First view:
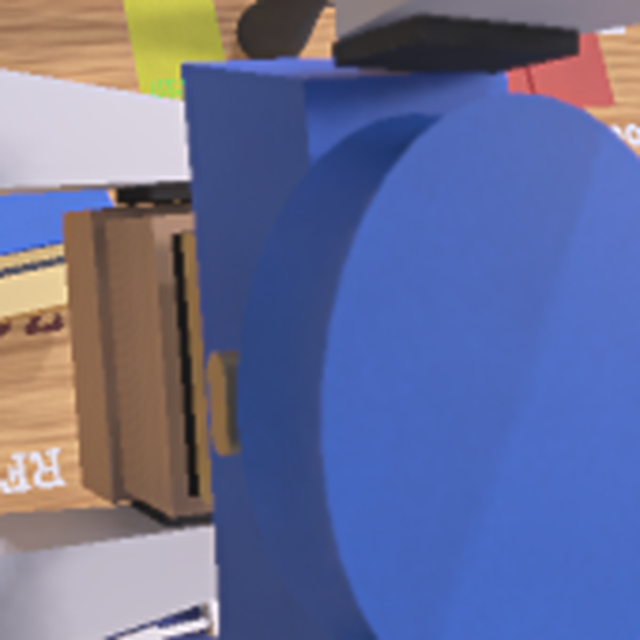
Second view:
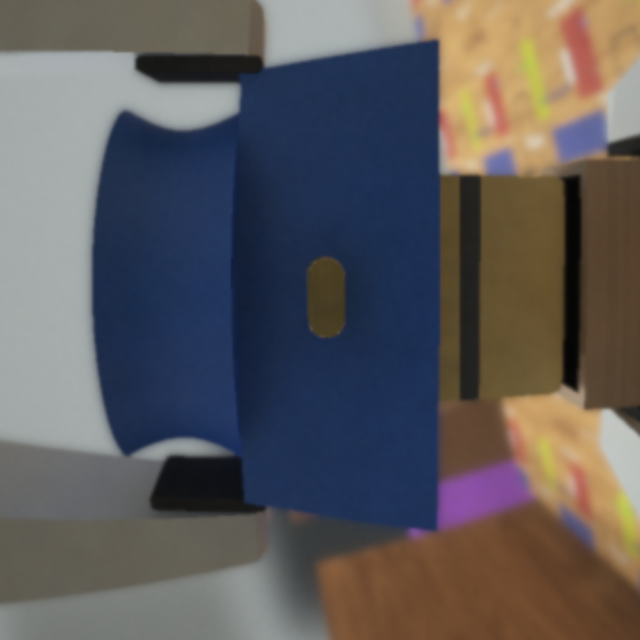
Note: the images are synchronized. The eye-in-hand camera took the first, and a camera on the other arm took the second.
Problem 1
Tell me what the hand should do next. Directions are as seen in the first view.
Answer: It's lined up and straight, so guide it straight in.

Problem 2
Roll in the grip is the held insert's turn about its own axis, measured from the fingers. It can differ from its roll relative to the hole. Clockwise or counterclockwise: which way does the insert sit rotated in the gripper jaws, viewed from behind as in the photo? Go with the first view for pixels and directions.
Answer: Counterclockwise

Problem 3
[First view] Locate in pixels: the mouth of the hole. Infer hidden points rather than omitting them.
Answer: (238, 360)

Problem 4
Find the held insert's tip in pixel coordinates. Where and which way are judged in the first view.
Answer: (246, 360)

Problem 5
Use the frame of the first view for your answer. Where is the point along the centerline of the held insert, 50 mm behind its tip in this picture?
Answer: (514, 410)

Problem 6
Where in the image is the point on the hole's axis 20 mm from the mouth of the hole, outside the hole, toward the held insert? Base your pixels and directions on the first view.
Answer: (320, 375)

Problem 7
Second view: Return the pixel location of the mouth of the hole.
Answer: (561, 281)

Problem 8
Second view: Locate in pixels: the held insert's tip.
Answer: (546, 282)

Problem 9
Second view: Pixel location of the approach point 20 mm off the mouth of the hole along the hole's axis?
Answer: (409, 284)

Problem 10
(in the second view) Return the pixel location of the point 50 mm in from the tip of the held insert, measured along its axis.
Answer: (148, 284)

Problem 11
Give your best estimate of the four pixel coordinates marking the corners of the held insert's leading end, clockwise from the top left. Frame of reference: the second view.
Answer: (531, 186), (563, 181), (561, 388), (530, 370)

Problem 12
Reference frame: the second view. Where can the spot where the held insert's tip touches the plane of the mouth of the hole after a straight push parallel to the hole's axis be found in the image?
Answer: (561, 282)

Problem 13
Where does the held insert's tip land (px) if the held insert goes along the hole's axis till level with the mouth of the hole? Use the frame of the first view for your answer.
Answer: (238, 359)
